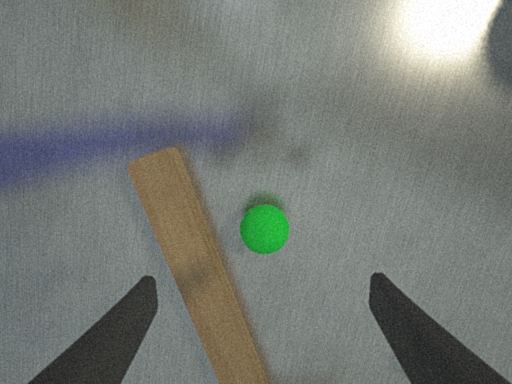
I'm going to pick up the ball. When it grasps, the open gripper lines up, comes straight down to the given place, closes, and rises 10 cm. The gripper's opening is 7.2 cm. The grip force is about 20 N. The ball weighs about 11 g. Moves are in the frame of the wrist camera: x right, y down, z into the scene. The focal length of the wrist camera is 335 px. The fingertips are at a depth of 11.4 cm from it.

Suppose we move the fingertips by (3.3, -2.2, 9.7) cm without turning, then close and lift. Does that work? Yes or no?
No

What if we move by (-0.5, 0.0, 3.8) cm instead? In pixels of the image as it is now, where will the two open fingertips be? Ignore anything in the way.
(170, 267) and (330, 265)

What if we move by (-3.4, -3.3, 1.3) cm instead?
(78, 196) and (268, 192)
